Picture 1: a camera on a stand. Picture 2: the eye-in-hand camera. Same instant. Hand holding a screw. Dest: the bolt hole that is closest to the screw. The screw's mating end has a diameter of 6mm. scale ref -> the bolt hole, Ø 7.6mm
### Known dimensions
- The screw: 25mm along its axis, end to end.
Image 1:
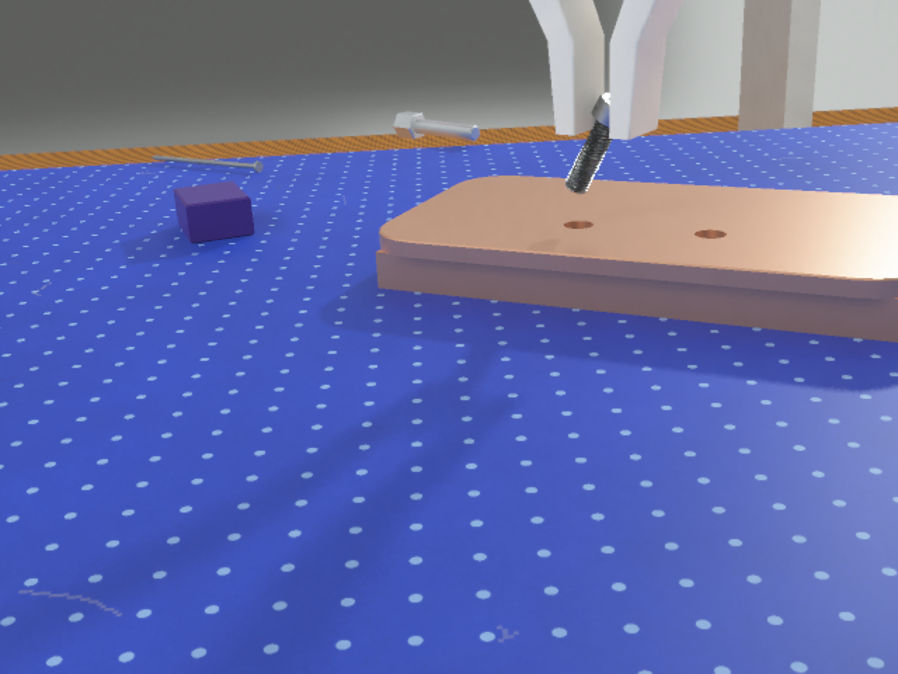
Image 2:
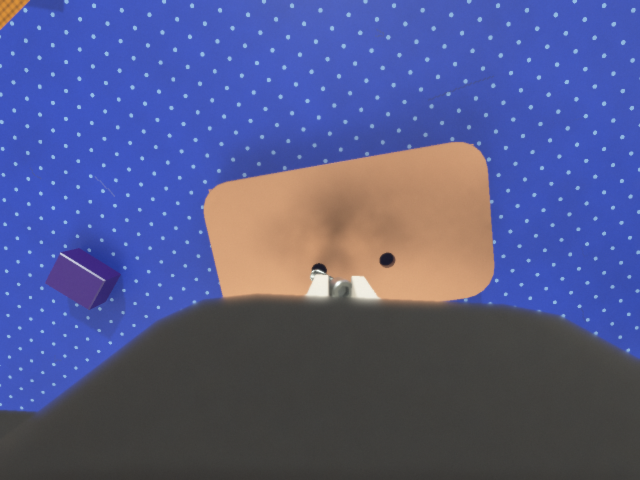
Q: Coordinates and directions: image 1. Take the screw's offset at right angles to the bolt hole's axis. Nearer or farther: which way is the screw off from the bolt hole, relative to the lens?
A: Farther
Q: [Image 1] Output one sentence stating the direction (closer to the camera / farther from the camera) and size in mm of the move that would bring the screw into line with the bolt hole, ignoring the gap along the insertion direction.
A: Move it 1 mm closer to the camera.
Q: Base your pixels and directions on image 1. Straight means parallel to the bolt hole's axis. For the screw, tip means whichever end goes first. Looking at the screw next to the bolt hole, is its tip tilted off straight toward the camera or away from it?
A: Its tip is tilted off away from the camera.
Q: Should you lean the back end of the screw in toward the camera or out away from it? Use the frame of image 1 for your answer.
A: away
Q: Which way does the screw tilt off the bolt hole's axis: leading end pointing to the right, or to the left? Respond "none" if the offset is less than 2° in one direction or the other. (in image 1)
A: left
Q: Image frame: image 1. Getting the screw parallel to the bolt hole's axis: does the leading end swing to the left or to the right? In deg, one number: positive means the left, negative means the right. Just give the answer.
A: -25
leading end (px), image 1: (574, 188)
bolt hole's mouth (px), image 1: (578, 224)
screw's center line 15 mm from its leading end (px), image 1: (600, 137)
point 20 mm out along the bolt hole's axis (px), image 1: (578, 145)
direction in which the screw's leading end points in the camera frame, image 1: [-0.35, 0.75, 0.56]
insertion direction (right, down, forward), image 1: [0.05, 0.93, 0.36]
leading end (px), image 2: (315, 275)
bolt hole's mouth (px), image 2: (319, 270)
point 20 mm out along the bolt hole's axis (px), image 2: (317, 284)
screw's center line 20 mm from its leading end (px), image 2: (337, 288)
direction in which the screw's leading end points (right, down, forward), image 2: [-0.44, -0.14, 0.89]
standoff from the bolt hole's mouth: 0.9 cm
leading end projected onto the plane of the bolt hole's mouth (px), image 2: (316, 270)
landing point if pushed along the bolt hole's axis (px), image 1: (575, 223)
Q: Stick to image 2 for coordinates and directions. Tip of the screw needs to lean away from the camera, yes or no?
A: No
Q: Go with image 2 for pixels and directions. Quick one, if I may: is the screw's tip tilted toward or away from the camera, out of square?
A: Away
